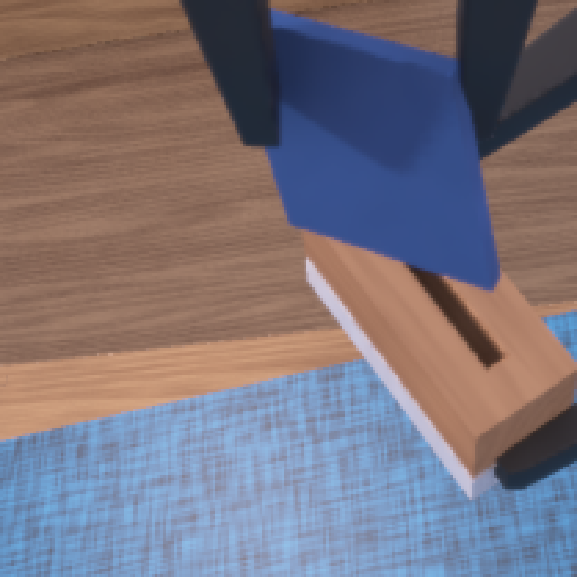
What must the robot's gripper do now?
Swing the gripped SD card's back end 8.3 degrees right and 11.7 degrees closer to the camera, pivoting on its leading end. Twist it 28.1 degrees clockwise, as seen from its back end. Shift the gripped SD card 4.7 mm right and 9.6 mm farther from the camera. Then guide it straight in.
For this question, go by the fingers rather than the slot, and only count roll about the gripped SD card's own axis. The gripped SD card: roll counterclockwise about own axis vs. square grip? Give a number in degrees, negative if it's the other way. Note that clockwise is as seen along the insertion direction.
-29.3
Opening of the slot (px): [435, 283]
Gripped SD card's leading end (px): [392, 251]
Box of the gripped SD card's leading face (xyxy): [289, 211, 501, 293]
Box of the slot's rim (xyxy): [367, 203, 506, 368]
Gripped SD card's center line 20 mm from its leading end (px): [359, 122]
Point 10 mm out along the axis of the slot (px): [436, 246]
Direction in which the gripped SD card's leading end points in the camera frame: [0.17, 0.67, 0.73]
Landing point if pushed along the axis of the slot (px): [396, 358]
